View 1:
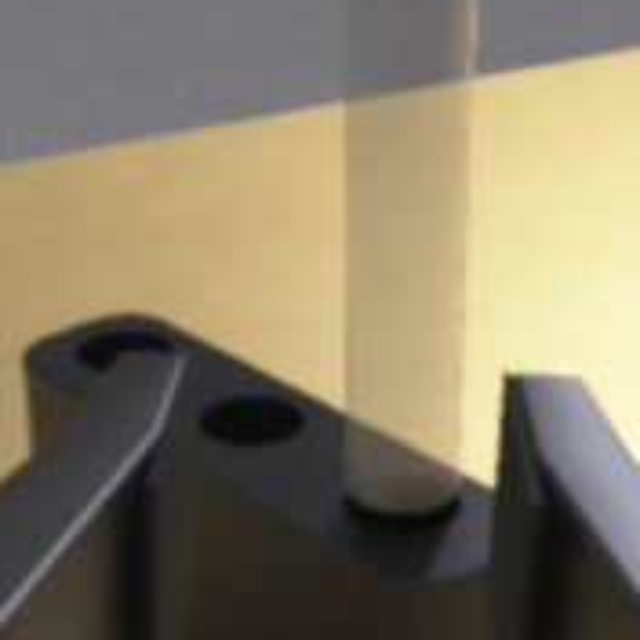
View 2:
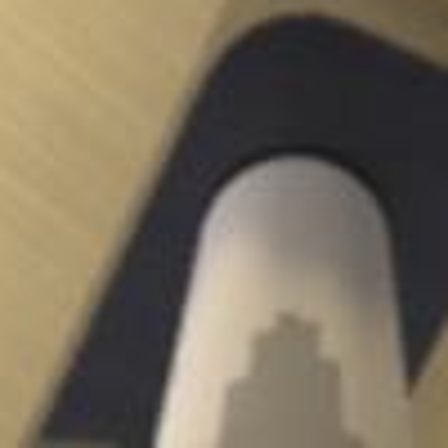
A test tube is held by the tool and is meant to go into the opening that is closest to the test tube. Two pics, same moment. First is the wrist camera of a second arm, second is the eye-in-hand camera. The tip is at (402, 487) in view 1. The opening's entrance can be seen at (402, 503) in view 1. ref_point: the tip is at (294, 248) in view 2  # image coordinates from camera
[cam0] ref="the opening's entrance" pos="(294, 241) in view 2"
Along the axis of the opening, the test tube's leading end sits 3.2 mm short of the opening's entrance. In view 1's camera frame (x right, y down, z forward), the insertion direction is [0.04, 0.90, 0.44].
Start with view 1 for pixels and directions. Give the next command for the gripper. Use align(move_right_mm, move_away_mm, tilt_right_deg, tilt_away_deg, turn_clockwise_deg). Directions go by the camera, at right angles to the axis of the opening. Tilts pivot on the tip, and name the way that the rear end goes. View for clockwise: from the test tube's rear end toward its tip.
align(0.0, 0.0, 0, 0, 0)
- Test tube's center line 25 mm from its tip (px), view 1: (404, 355)
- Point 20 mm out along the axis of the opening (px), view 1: (403, 399)
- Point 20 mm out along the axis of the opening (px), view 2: (292, 287)
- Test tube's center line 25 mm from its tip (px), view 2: (291, 308)
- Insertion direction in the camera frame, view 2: [0.09, -0.31, 0.95]
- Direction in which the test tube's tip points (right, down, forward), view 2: [0.09, -0.30, 0.95]
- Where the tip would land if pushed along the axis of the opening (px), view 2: (295, 241)
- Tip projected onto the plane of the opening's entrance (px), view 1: (401, 503)

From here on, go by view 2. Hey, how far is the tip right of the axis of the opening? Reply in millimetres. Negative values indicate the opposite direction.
0.0

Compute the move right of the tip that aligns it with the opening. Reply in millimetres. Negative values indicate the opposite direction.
0.0
